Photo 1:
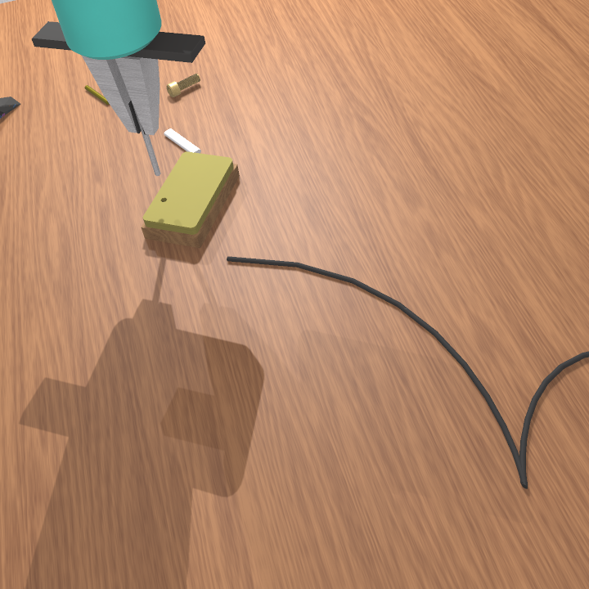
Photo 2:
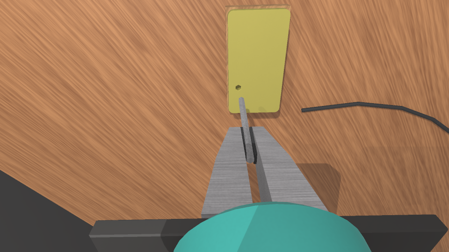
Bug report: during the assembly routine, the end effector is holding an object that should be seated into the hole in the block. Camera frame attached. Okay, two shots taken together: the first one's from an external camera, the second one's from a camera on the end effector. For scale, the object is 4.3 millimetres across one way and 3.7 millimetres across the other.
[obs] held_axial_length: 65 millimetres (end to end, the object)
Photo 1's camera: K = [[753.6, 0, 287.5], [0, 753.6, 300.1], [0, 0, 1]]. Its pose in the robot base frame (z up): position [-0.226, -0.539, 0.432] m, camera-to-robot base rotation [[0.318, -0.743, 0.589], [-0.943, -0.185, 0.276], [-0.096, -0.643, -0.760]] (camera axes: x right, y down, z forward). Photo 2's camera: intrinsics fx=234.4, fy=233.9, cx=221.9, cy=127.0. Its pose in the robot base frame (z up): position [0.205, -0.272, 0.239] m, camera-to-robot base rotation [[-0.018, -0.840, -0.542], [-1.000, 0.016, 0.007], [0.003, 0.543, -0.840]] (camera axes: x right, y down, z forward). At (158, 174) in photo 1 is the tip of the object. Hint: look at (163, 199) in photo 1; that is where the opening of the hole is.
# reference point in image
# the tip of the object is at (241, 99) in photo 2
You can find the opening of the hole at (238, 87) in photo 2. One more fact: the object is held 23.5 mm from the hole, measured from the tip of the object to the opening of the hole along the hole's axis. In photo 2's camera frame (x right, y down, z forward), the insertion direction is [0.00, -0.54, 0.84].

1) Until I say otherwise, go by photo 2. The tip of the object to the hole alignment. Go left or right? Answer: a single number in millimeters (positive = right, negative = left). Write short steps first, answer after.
Tip at (241, 99), hole at (238, 87)
Gap along the axis ≈ 23.5 mm
Pushed straight in, it lands at (239, 86)
Its miss has a component of 1.0 px right
Scale that way ≈ 1.26 px/mm
Offset = 1.0 / 1.26 = 0.8 mm
Answer: -0.8
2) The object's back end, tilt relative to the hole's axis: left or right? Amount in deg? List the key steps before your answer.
Tip at (241, 99)
50 mm back along its center line: (247, 142)
If it were straight, that would be at (247, 140)
The difference has a component of 0.4 px left
At about 1.87 px/mm, that's 0.4 / 1.87 = 0.2 mm
Its back end leans asin(0.2 / 50) = 0° that way
Answer: 0°
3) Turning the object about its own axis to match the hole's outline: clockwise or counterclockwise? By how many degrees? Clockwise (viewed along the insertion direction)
Can't tell exactly from this view: probably between 23° clockwise and 25° counterclockwise. A closer look or another angle would help.
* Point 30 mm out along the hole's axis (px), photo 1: (154, 168)
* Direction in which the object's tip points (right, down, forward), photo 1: [0.10, 0.63, 0.77]
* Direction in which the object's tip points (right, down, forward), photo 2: [0.00, -0.56, 0.83]
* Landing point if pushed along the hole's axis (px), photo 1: (165, 198)
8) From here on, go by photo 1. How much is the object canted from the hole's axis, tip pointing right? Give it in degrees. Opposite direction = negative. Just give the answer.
1
